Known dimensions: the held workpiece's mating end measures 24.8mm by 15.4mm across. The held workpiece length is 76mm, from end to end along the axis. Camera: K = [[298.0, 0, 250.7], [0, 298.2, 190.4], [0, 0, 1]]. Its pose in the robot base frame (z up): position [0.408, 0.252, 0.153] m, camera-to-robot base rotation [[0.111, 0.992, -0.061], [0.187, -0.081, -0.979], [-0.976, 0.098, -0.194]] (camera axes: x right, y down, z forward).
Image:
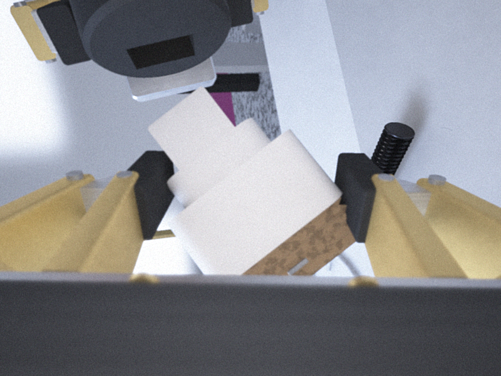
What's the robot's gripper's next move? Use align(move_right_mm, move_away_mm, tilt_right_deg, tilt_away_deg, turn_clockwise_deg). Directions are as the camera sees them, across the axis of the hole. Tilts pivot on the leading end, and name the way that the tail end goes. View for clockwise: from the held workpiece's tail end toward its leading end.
align(1.0, 4.4, -20, 2, 8)

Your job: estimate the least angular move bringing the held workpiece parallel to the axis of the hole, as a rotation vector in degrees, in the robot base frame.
[-1, -20, -3]

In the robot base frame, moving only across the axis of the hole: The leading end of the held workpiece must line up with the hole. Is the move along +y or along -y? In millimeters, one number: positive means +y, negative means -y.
-4.3

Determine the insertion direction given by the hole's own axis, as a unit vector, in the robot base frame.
[-0.98, 0.00, 0.20]

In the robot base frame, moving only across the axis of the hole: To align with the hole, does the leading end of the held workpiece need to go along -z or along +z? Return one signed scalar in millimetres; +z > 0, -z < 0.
-1.2
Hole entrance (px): (163, 52)
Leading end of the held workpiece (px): (179, 111)
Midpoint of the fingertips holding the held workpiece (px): (254, 174)
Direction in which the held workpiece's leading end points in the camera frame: [-0.61, -0.79, 0.00]
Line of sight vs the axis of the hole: 61.1 deg

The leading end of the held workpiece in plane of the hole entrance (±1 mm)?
No
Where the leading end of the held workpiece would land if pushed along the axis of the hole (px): (158, 47)
